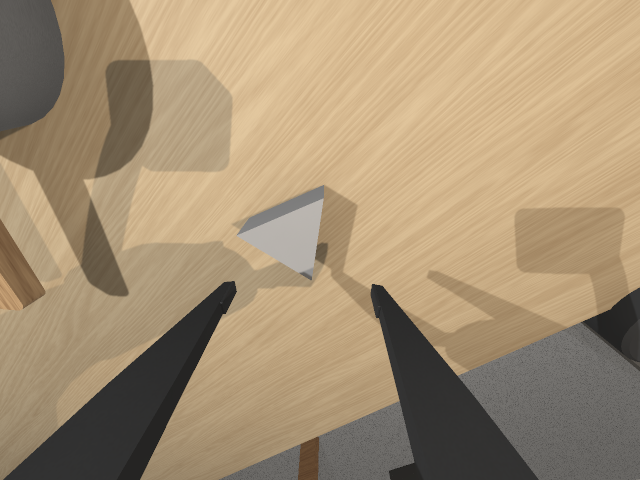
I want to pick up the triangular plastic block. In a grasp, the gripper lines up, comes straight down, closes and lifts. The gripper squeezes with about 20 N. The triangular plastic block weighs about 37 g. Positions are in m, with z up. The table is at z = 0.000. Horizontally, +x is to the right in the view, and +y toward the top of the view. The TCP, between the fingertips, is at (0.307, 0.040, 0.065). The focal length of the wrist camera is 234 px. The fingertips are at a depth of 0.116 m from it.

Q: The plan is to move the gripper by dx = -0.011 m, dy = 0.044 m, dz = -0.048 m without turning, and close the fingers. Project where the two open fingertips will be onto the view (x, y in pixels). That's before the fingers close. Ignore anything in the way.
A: (232, 174) and (346, 176)

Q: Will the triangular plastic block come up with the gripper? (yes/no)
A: no
